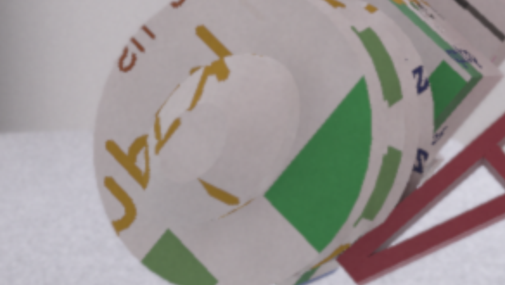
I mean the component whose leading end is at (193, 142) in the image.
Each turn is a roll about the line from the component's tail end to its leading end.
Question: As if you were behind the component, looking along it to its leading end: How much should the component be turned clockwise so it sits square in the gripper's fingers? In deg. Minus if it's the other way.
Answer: -4.9

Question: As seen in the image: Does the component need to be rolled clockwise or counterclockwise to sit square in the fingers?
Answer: clockwise
